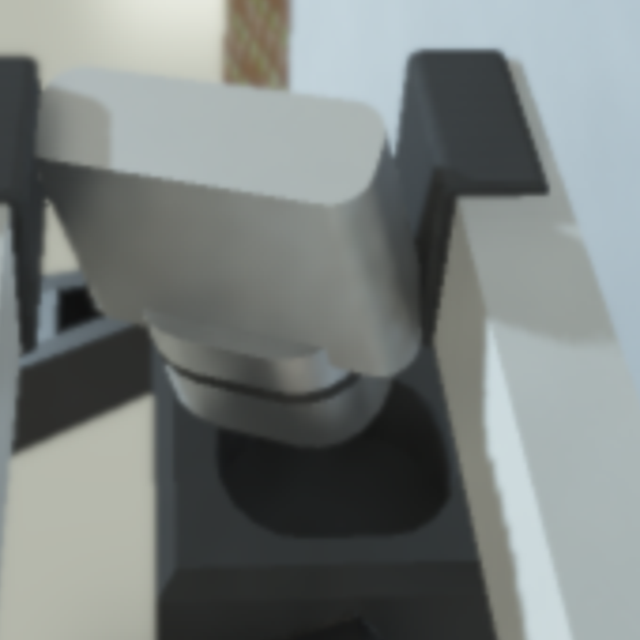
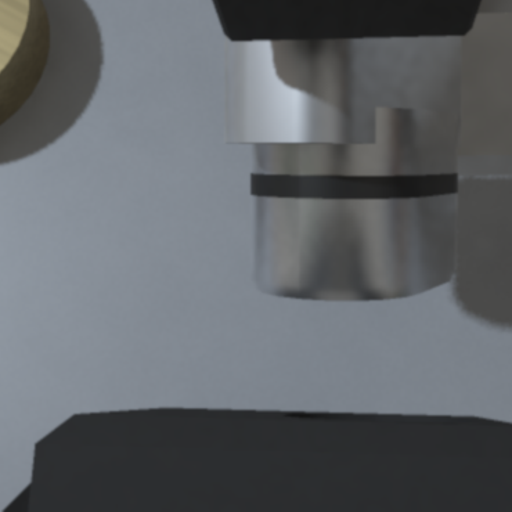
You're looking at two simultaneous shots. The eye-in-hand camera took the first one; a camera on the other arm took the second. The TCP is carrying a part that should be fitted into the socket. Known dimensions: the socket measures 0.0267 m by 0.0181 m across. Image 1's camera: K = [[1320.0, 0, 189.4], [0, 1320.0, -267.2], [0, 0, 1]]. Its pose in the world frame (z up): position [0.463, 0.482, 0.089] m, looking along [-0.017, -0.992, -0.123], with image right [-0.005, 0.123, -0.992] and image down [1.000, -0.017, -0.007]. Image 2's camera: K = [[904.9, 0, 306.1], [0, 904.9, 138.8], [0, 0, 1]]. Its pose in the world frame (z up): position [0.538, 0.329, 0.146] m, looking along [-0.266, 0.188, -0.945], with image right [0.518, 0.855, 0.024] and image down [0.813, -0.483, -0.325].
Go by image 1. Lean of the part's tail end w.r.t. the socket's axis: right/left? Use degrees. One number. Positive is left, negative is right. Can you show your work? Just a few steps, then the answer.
Tip at (280, 368)
30 mm back along its center line: (215, 185)
If it were straight, that would be at (296, 179)
The difference has a component of 79.2 px left
At about 10.57 px/mm, that's 79.2 / 10.57 = 7.5 mm
Its tail end leans asin(7.5 / 30) = 14° that way, so its tip points right
Final answer: +14

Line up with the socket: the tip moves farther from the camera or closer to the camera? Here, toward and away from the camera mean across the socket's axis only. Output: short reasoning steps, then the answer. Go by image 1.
Image 1: tip at (280, 368), socket at (335, 451)
Image 2: tip at (357, 282), socket at (379, 417)
Let g be the gap along the axis, d the offset away from image 1's camera, and s the offset to the right in image 1
s ≈ -6.8 mm
In image 1 it looks 6.7 mm out along the axis: 0.5 g + 0.86 d + 0.03 s = 6.7
In image 2 it looks 12.1 mm out along the axis: 1.0 g + 0.02 s = 12.1
Solving: g = 12.2 mm, d = 0.9 mm
Final answer: closer

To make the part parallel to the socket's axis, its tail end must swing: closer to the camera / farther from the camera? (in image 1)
farther

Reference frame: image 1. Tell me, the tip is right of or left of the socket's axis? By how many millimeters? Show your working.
Tip at (280, 368), socket at (335, 451)
Gap along the axis ≈ 12.2 mm
Pushed straight in, it lands at (275, 433)
Its miss has a component of 62.0 px left
Scale that way ≈ 9.13 px/mm
Offset = 62.0 / 9.13 = 6.8 mm
Final answer: left, 6.8 mm

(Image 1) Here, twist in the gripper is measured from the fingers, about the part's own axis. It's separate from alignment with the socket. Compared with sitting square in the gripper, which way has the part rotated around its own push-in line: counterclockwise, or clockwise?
It has rotated clockwise, by 23 degrees.

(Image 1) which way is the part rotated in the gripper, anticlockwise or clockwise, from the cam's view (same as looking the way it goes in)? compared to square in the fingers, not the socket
clockwise

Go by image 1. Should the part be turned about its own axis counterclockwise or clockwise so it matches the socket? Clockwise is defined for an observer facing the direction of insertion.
counterclockwise

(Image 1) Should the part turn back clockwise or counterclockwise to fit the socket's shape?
counterclockwise
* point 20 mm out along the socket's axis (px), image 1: (349, 341)
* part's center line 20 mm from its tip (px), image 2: (358, 68)
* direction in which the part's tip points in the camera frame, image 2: [-0.01, 1.00, -0.02]
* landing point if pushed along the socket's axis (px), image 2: (356, 418)

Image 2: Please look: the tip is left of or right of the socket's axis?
left

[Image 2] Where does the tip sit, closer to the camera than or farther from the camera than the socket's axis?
closer

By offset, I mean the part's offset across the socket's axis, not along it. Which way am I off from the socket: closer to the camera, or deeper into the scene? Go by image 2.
Closer to the camera.
